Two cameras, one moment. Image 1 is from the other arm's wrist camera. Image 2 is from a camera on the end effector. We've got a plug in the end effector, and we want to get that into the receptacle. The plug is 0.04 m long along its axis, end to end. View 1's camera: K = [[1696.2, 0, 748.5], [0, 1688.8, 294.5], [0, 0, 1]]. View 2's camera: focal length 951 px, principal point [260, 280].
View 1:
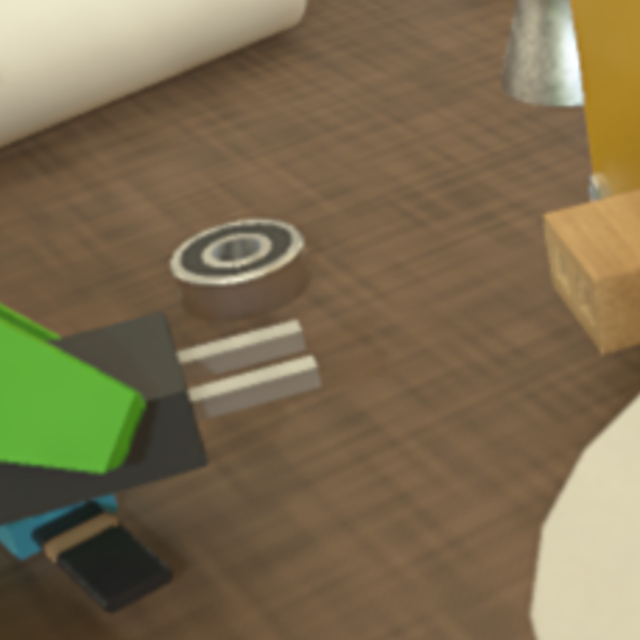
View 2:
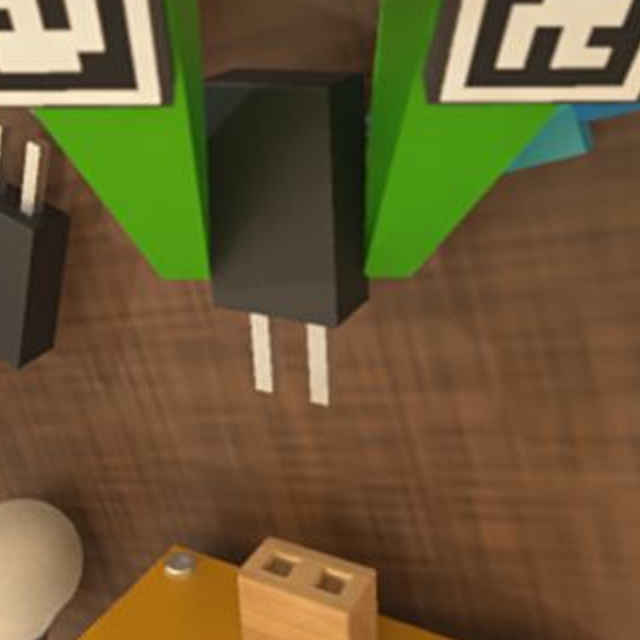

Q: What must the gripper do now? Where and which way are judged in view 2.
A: It's lined up and straight, so guide it straight in.
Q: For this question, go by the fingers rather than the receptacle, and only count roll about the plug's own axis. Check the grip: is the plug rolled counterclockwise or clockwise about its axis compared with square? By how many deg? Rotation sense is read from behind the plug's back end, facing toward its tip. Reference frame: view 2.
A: Clockwise, 31°
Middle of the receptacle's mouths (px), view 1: [572, 283]
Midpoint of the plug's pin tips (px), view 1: [308, 352]
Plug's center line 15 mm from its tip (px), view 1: [160, 393]
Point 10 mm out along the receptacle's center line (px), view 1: [483, 307]
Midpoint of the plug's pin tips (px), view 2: [296, 392]
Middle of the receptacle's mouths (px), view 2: [306, 572]
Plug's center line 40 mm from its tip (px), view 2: [278, 78]
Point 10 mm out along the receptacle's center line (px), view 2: [303, 512]
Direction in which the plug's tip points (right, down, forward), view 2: [0.07, 0.92, 0.38]
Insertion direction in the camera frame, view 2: [0.06, 0.92, 0.38]
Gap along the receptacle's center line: 28.6 mm
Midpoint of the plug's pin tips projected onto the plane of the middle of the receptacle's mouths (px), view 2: [305, 574]
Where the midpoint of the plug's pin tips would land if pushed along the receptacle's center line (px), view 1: [571, 280]
